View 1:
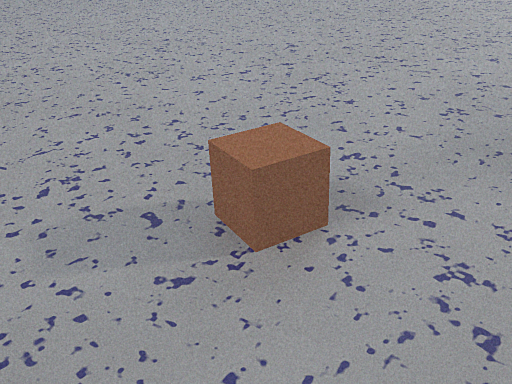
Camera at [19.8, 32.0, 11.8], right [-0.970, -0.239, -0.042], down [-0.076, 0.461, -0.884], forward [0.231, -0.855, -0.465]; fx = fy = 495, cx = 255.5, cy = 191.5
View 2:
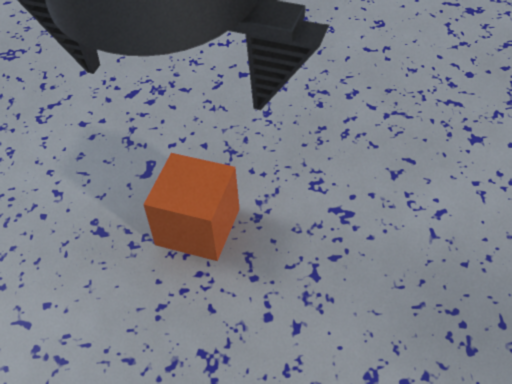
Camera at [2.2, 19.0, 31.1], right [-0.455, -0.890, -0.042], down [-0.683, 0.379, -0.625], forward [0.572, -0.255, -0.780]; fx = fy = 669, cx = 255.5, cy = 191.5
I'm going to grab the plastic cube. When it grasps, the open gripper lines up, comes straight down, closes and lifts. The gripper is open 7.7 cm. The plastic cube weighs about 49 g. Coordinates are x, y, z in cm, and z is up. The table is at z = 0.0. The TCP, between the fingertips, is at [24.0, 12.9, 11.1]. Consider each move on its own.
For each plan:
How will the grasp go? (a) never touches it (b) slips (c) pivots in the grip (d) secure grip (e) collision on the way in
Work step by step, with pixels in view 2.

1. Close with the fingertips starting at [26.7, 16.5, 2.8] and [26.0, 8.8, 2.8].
Open fingertips: [116, 192] and [246, 149]
Their height above the table: 2.8 cm
Way in: clear.
The fingers overlap it by 1.0 cm from their tips.
They meet a corner or a slope.
That's too steep for friction to hold.
Answer: b

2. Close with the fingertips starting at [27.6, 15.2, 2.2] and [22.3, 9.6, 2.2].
Open fingertips: [133, 179] and [263, 206]
Their height above the table: 2.2 cm
Way in: clear.
The fingers overlap it by 1.6 cm from their tips.
Width at the pads: 3.7 cm
Once gripped, the pads press on it head-on.
Weight: about 49 g
Center of mass: [194, 206], 0.8 cm horizontally from the middle of where it's gripped
The pads can hold that.
Answer: d

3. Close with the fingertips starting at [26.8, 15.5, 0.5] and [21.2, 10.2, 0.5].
Open fingertips: [138, 209] and [264, 243]
Their height above the table: 0.5 cm
Way in: clear.
The fingers overlap it by 3.3 cm from their tips.
Width at the pads: 3.7 cm
Once gripped, the pads press on it head-on.
Weight: about 49 g
Center of mass: [194, 206], 0.3 cm horizontally from the middle of where it's gripped
The pads can hold that.
Answer: d

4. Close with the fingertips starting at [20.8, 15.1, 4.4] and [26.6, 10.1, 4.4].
Open fingertips: [175, 243] and [218, 130]
Their height above the table: 4.4 cm
Way in: clear.
Between the pads: nothing. They close 0.6 cm short of it.
Answer: a

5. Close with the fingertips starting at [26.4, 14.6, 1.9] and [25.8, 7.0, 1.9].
Open fingertips: [151, 193] and [276, 151]
Their height above the table: 1.9 cm
Way in: clear.
The fingers overlap it by 1.9 cm from their tips.
They meet a corner or a slope.
That's too steep for friction to hold.
Answer: b

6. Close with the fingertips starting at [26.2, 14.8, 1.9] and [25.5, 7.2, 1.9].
Open fingertips: [149, 196] and [275, 154]
Their height above the table: 1.9 cm
Way in: clear.
The fingers overlap it by 1.9 cm from their tips.
They meet a corner or a slope.
That's too steep for friction to hold.
Answer: b
